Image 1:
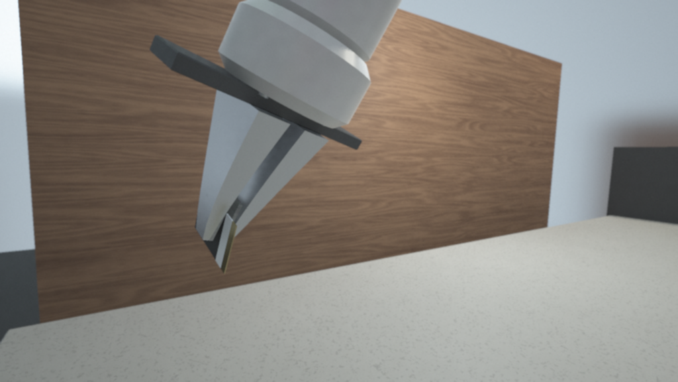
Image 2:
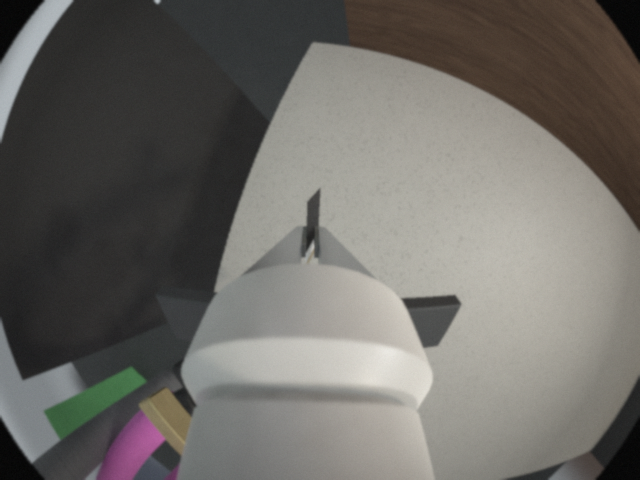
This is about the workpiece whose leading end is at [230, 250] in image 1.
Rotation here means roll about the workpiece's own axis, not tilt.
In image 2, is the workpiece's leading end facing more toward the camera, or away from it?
Away
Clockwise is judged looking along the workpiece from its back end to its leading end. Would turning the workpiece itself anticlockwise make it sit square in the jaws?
Yes
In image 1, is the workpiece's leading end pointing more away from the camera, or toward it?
Toward
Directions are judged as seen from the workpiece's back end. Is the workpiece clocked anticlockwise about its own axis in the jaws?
No
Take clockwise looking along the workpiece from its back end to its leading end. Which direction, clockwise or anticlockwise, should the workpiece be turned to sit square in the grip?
Anticlockwise
